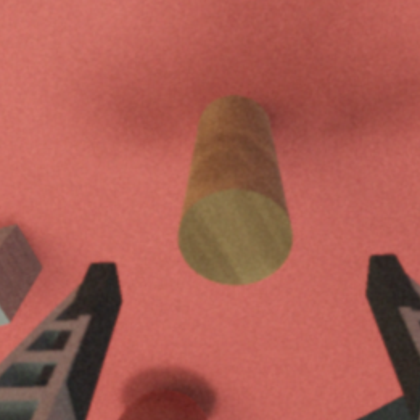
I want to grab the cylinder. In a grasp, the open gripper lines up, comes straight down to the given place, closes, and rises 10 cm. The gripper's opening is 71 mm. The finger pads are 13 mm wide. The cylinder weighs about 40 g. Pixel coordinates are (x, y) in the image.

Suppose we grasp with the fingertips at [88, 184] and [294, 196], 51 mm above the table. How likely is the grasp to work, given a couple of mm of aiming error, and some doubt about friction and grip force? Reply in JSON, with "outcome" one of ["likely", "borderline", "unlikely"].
{"outcome": "likely"}
